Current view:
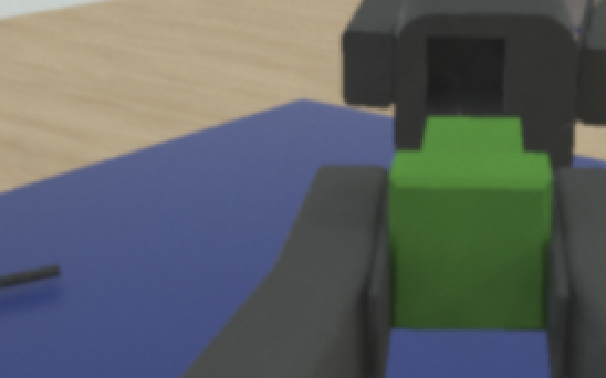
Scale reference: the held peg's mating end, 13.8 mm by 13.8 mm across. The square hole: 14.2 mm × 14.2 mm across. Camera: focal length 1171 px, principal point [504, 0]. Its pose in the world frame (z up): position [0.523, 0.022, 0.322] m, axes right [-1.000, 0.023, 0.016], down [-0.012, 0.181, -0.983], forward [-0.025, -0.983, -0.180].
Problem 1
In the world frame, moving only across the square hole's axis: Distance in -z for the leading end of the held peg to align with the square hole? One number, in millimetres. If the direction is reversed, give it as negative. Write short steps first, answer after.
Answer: Move right ≈ -1.6 mm, along [-1.00, 0.00, -0.01]
Move away from the camera ≈ -2.6 mm, along [0.01, -0.14, -0.99]
z: -1.6 × -0.01 + -2.6 × -0.99 = 2.6 mm
Answer: -2.6

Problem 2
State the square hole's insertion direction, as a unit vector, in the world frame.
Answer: [0.00, -0.99, 0.14]

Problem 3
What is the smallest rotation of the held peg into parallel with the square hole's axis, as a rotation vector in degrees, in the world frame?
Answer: [-10, 0, 0]

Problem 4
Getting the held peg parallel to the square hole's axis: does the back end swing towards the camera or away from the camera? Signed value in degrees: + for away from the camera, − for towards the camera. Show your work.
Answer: If it were straight, the held peg would be seen about 26° from end-on
It's seen about 17° from end-on
Its back end leans 26 - 17 = 9° towards the camera, so its tip points away from the camera
Answer: 9

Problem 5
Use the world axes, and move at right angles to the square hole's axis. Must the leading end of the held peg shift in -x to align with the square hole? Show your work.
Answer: Move right ≈ -1.6 mm, along [-1.00, 0.00, -0.01]
Move away from the camera ≈ -2.6 mm, along [0.01, -0.14, -0.99]
x: -1.6 × -1.0 + -2.6 × 0.01 = 1.6 mm
Answer: No

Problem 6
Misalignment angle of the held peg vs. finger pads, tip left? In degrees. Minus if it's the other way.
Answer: -1

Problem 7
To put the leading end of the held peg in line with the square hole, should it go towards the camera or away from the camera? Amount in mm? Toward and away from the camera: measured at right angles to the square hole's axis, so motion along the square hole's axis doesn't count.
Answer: Towards, 2.6 mm

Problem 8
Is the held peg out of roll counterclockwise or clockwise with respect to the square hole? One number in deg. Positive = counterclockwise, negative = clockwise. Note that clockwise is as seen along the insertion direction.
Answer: 0

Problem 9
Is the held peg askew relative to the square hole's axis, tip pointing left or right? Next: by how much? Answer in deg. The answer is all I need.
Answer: Right, 1°
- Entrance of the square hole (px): [465, 74]
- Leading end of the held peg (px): [473, 161]
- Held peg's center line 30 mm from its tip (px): [470, 230]
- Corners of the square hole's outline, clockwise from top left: [424, 36], [506, 37], [504, 112], [424, 111]
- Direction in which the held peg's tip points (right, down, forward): [-0.01, -0.16, 0.99]
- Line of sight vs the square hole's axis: 22°
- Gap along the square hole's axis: 28.4 mm
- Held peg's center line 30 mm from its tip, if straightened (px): [472, 267]
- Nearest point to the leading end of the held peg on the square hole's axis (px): [463, 145]
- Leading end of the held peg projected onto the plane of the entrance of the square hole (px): [474, 88]
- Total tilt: 10°
